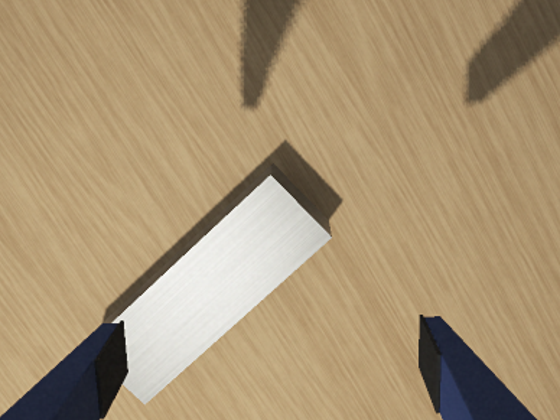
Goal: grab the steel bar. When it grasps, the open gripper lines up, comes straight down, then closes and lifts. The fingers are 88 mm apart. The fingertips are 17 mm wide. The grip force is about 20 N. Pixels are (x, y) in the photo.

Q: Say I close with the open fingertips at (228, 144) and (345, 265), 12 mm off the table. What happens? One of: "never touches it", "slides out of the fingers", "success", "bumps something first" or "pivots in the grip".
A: pivots in the grip
